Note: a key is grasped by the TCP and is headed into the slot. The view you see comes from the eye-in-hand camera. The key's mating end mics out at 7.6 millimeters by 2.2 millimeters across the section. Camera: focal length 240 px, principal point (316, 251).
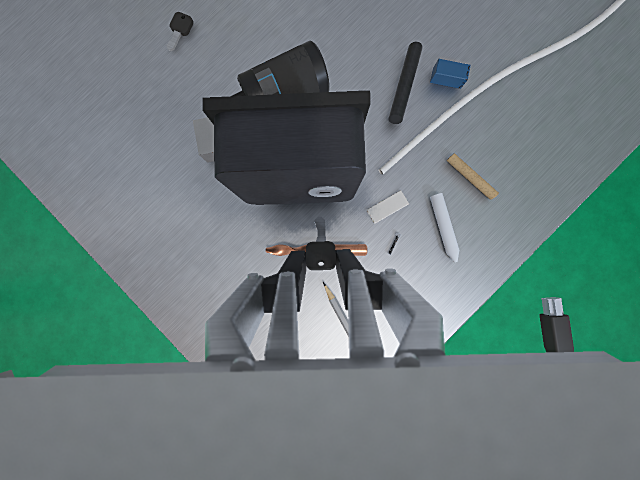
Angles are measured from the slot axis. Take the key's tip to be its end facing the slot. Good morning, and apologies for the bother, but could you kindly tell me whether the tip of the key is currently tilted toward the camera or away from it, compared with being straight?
Away
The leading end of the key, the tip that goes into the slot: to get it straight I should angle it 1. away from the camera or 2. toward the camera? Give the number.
2
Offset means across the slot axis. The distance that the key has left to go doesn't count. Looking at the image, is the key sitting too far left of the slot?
Yes
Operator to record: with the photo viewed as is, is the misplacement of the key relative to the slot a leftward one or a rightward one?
Leftward
